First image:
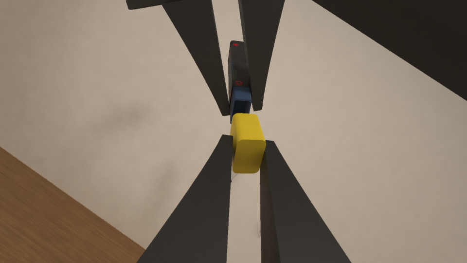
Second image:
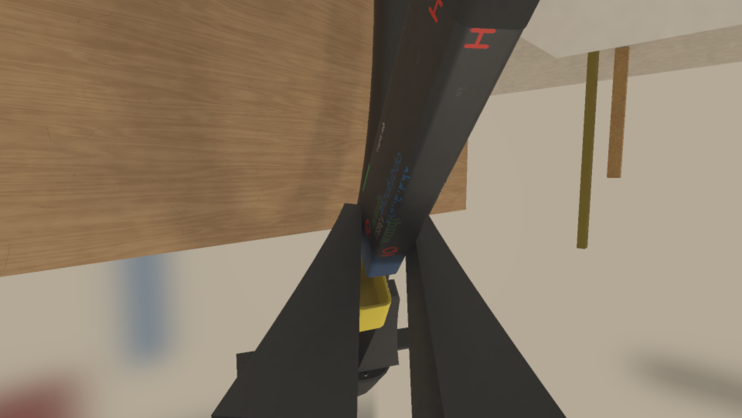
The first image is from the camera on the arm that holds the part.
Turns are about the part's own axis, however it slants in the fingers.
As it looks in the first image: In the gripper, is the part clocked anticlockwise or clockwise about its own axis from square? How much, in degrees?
0 degrees
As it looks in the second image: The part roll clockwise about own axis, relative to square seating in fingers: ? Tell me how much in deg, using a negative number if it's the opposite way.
0
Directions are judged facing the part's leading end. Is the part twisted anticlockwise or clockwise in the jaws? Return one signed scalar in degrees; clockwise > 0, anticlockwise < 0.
0
